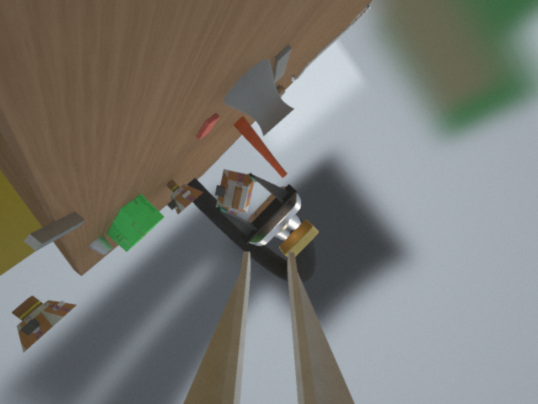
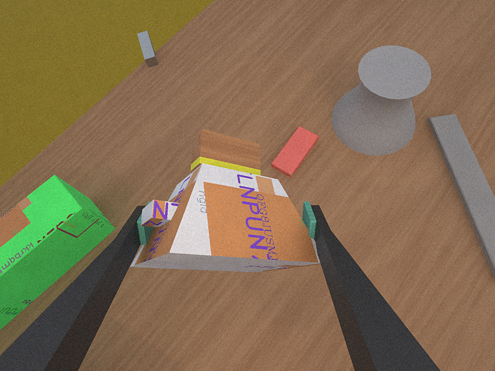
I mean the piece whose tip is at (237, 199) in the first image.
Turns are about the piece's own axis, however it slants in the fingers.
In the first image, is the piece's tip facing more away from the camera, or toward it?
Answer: toward
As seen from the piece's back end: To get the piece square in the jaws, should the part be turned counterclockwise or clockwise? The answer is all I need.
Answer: counterclockwise
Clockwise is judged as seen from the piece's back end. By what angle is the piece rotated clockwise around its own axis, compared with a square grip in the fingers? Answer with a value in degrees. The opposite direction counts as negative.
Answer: 31
